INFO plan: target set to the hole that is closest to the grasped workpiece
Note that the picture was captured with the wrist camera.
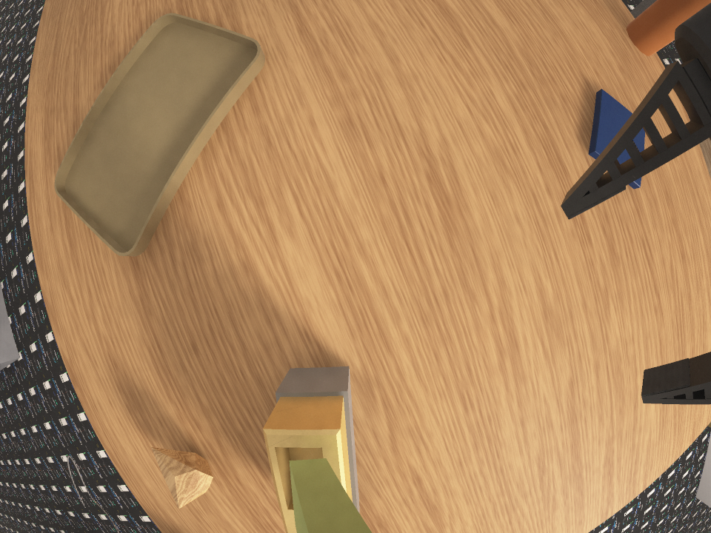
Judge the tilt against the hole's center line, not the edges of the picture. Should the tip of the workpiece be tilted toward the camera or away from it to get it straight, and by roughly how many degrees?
Toward the camera, 17.0°
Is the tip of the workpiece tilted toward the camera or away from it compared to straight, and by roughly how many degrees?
Away from the camera, 17.0°
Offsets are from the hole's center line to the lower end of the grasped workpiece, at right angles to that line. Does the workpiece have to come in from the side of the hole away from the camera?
No
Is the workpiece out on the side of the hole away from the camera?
No
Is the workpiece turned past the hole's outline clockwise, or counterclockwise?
clockwise
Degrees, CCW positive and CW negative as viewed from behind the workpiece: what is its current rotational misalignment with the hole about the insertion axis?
-3.4°
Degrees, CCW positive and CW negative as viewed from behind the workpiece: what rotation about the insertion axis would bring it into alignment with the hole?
3.4°
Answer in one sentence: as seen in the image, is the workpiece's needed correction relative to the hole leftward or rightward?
Its needed correction is leftward.
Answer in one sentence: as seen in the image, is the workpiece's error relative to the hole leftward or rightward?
Its error is rightward.
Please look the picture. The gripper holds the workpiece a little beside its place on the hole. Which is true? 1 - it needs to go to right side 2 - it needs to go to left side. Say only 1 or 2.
2
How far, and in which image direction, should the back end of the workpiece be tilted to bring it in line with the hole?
12.5° to the left
